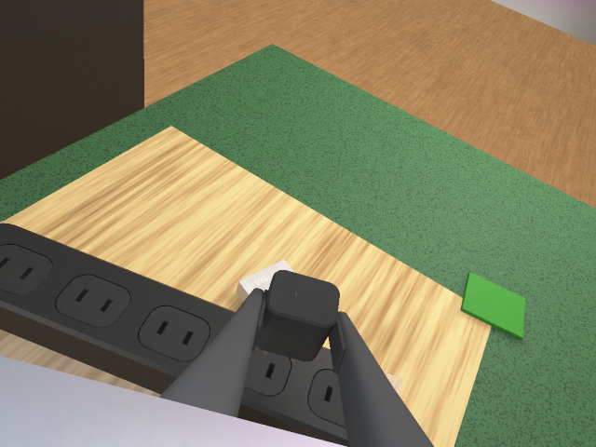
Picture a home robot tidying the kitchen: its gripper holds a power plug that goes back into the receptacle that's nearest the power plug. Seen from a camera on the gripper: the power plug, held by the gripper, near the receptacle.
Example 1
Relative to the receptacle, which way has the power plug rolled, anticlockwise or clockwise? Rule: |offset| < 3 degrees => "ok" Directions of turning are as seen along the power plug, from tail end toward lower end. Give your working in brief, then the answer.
Across its lower end, its midline runs from x=264, y=348 to x=295, y=356
Matched to the receptacle, that would run from x=264, y=346 to x=295, y=358
So it's rolled about 7° anticlockwise
Final answer: anticlockwise
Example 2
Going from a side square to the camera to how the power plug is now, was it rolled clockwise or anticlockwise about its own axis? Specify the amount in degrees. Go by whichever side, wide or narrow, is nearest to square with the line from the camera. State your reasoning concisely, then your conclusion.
Across its lower end, its midline runs from x=264, y=348 to x=295, y=356
Square to the camera, that would run from x=265, y=345 to x=294, y=359
So it's rolled about 11° anticlockwise
Final answer: anticlockwise, 11 degrees
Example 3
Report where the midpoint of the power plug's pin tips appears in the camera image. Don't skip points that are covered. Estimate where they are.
x=279, y=352
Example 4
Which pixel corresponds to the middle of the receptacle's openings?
x=257, y=365
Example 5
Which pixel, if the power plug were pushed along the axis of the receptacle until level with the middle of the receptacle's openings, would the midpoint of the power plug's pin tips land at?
x=272, y=370
